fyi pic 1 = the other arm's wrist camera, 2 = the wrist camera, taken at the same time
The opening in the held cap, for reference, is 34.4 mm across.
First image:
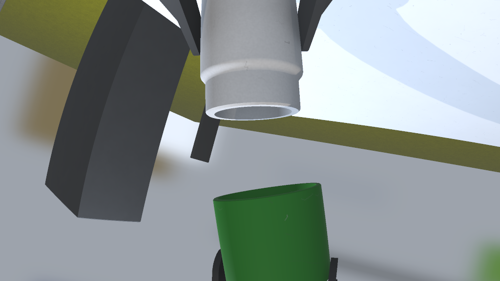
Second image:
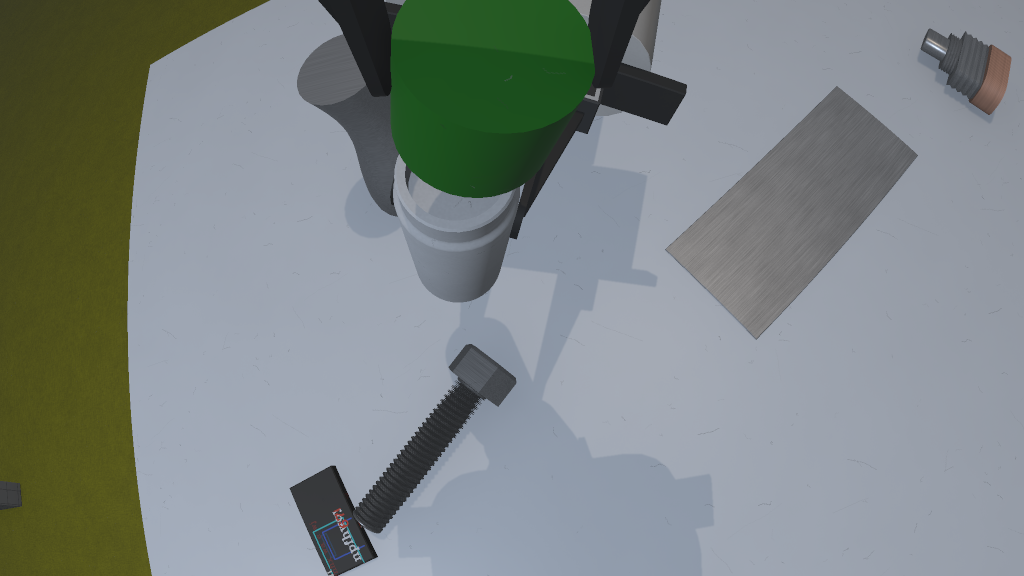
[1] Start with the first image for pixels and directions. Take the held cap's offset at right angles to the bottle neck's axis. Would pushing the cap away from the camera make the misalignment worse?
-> No
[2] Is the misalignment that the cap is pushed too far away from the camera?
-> No
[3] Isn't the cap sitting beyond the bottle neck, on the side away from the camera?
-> No
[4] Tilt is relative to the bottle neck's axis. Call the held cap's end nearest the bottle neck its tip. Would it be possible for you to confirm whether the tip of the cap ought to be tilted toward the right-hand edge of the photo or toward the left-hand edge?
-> It ought to be tilted toward the right-hand edge.
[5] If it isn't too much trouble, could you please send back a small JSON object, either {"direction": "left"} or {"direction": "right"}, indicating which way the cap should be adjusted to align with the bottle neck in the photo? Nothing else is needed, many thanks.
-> {"direction": "left"}
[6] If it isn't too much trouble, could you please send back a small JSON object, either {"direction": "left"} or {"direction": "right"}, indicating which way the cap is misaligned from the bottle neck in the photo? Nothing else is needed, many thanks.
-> {"direction": "right"}
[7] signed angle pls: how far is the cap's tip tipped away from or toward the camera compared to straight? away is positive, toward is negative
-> +2°
